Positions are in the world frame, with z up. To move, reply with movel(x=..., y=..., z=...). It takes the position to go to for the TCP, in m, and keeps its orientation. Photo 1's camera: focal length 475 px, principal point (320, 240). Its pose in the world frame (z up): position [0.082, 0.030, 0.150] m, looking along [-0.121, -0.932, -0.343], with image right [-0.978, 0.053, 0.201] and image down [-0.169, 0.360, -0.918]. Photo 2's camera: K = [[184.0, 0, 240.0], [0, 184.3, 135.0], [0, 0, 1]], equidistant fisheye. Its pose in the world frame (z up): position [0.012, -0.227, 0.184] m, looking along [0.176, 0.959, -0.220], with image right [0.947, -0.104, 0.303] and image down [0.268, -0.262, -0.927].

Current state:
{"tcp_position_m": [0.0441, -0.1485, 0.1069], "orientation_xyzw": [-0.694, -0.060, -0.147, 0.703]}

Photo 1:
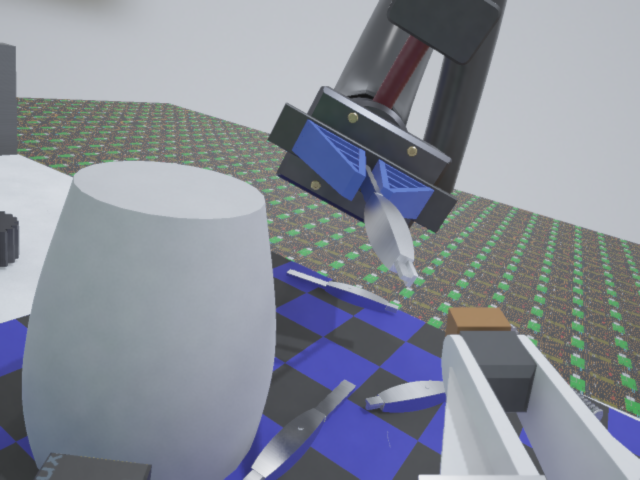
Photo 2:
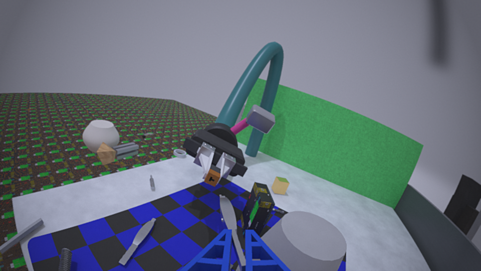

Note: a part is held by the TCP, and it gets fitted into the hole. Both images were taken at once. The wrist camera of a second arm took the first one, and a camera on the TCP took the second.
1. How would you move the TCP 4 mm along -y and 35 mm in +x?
movel(x=0.0791, y=-0.1525, z=0.1069)
